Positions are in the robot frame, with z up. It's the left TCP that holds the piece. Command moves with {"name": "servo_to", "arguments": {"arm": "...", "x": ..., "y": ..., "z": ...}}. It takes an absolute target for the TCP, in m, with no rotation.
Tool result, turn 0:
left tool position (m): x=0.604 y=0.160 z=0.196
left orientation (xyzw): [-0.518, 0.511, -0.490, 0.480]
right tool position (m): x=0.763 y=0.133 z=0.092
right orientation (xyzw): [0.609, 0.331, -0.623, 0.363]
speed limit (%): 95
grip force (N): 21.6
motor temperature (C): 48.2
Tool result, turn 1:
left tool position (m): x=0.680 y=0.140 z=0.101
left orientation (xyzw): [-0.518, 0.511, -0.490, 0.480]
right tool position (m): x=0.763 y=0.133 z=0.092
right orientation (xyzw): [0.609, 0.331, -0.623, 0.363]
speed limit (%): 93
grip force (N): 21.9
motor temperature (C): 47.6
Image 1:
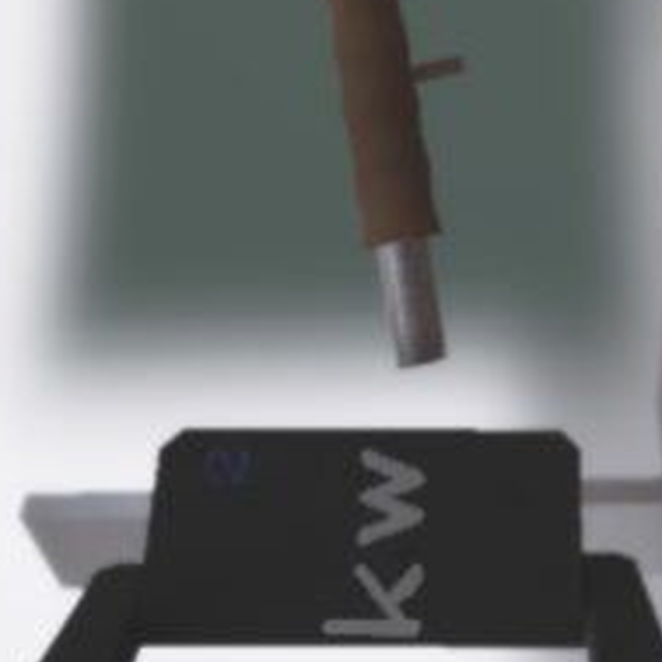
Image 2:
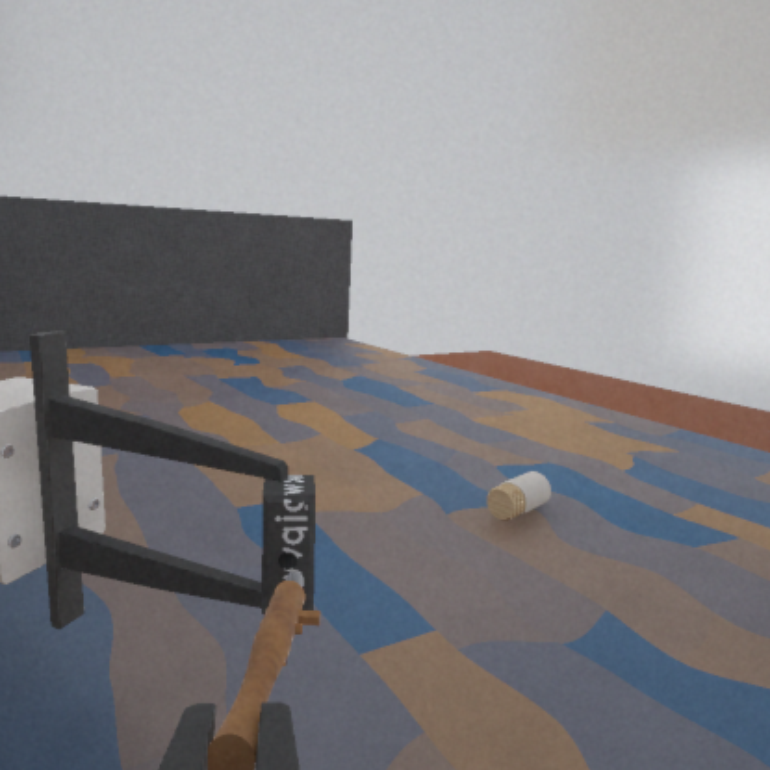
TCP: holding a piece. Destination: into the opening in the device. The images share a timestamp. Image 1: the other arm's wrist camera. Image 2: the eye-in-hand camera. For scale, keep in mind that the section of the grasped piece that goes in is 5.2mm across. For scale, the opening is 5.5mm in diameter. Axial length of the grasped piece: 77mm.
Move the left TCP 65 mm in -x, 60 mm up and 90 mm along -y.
{"name": "servo_to", "arguments": {"arm": "left", "x": 0.615, "y": 0.050, "z": 0.161}}
